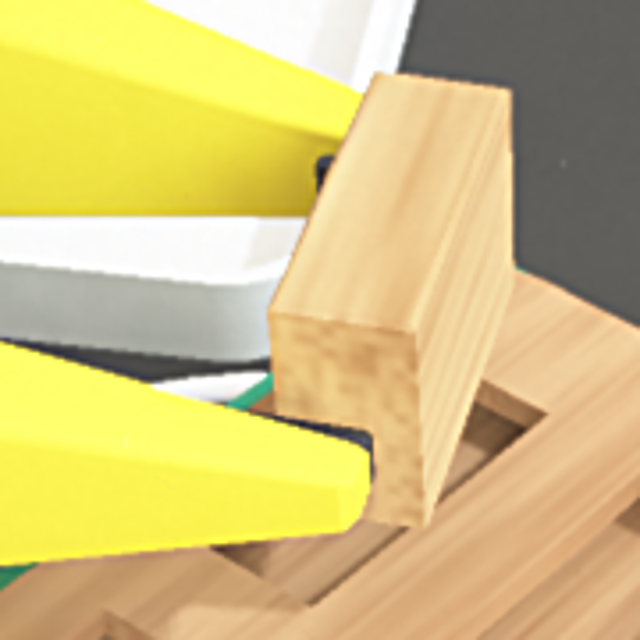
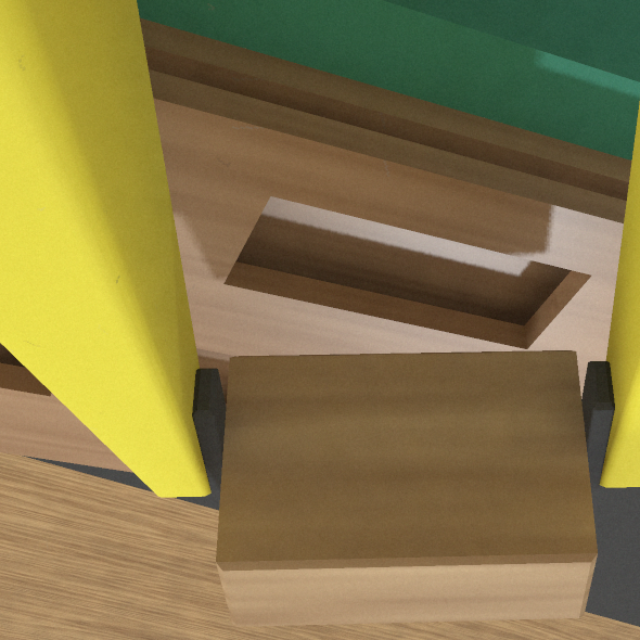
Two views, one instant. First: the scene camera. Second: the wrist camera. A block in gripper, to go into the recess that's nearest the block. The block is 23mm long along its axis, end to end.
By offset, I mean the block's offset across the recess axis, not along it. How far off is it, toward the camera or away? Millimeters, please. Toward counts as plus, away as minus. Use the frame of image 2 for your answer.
-3.0 mm
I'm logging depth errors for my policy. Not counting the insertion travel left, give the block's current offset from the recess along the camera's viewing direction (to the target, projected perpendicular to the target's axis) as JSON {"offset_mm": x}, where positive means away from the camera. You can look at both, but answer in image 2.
{"offset_mm": 3.0}
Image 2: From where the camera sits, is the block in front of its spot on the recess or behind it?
behind
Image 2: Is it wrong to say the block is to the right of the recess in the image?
Yes
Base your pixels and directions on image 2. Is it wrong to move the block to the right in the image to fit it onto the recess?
No
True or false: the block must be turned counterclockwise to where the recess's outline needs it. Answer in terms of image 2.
False
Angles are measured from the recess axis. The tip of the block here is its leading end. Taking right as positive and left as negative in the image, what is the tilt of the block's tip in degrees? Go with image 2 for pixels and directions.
3°
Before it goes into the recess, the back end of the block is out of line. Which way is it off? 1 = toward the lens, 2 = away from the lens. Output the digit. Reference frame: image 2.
1
